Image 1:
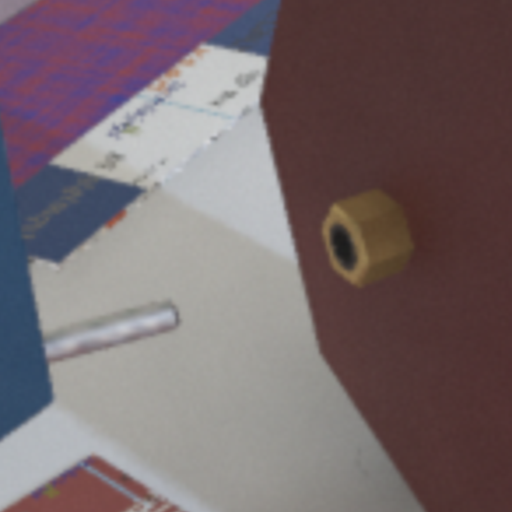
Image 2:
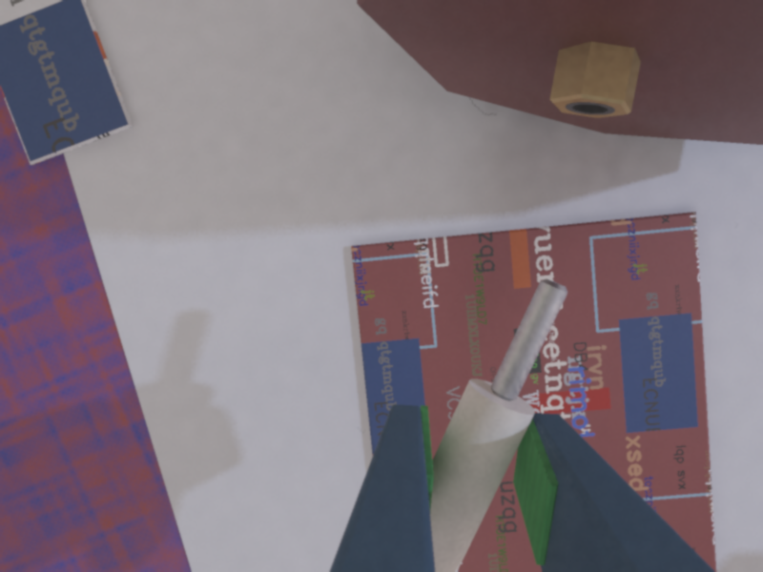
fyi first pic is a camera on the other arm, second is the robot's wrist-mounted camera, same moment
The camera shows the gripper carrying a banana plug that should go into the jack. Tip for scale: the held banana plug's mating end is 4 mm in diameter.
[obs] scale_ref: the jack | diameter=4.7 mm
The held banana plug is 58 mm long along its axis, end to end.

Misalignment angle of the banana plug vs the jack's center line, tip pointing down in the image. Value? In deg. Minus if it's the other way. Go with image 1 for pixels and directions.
5
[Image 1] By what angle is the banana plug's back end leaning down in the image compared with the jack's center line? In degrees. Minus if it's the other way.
-5
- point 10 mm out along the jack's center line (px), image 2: (576, 182)
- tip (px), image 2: (555, 282)
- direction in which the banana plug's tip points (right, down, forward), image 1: [0.96, -0.27, 0.10]
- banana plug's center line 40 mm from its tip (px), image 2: (440, 525)
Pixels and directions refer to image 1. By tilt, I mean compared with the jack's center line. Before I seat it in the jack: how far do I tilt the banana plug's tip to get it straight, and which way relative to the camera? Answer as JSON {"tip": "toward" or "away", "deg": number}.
{"tip": "away", "deg": 14}
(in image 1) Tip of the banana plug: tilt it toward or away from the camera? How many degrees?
Away, 14°
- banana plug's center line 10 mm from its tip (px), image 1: (97, 333)
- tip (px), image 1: (176, 312)
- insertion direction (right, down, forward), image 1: [0.88, -0.35, 0.32]
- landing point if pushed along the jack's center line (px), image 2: (588, 109)
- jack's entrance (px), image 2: (589, 108)
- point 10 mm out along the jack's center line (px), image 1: (275, 271)
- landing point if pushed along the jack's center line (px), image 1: (343, 251)
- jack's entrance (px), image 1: (343, 246)
